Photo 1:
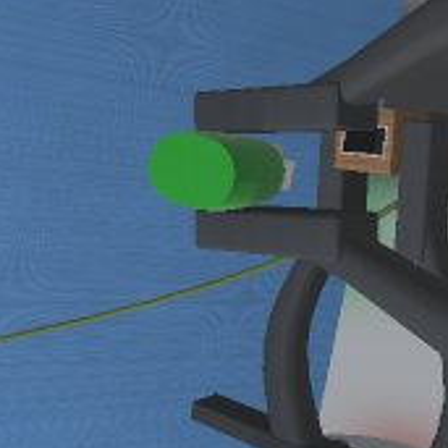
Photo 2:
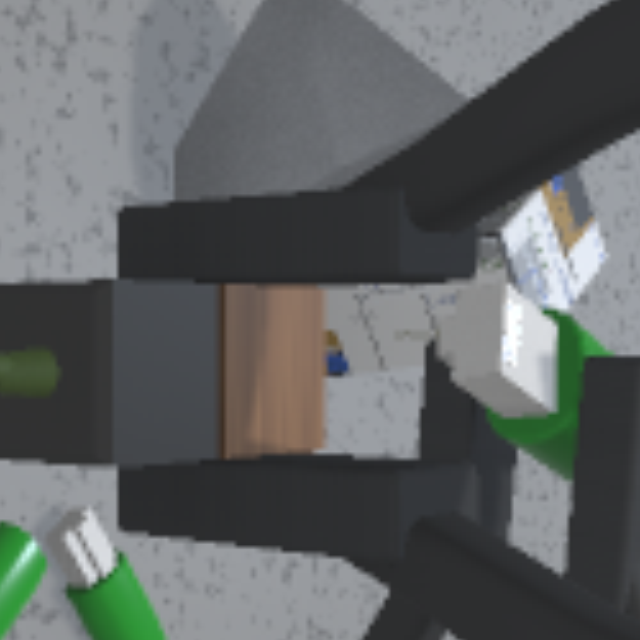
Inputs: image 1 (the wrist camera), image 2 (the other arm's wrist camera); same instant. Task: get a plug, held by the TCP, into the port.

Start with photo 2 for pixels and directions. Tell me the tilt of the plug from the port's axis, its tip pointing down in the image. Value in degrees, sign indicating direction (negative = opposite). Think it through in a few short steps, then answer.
Tip at [478, 329]
20 mm back along its center line: [548, 385]
If it were straight, that would be at [559, 330]
The difference has a component of 55.1 px down in the image
At about 7.87 px/mm, that's 55.1 / 7.87 = 7.0 mm
Its rear end leans asin(7.0 / 20) = 20° that way, so its tip points up in the image
Final answer: -20
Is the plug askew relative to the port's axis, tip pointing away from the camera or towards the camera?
towards
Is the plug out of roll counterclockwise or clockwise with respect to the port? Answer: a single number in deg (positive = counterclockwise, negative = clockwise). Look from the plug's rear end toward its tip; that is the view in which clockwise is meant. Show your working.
Across its tip, its midline runs from [475, 376] to [480, 284]
Matched to the port, that would run from [469, 376] to [486, 284]
So it's rolled about 8° clockwise
Final answer: -8
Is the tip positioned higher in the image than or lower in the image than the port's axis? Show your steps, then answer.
Tip at [478, 329], port at [265, 367]
Gap along the axis ≈ 31.2 mm
Pushed straight in, it lands at [319, 328]
Its miss has a component of 39.0 px up in the image
Scale that way ≈ 9.61 px/mm
Offset = 39.0 / 9.61 = 4.1 mm
Final answer: higher
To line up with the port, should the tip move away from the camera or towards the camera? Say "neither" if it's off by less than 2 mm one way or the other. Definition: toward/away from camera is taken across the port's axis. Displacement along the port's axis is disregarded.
away
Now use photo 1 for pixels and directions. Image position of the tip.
[268, 168]
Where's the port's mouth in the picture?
[363, 139]
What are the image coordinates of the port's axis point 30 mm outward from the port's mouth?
[288, 138]
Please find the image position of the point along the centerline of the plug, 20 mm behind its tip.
[235, 169]
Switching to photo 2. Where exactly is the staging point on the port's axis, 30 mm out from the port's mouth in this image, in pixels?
[420, 364]
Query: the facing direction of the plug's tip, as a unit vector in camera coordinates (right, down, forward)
[-0.58, -0.35, -0.74]
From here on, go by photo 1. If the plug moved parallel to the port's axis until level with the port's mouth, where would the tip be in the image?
[348, 166]
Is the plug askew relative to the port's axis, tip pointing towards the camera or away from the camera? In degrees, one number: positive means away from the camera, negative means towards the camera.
+21
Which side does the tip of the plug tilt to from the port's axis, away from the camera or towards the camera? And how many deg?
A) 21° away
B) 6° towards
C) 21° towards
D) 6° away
A
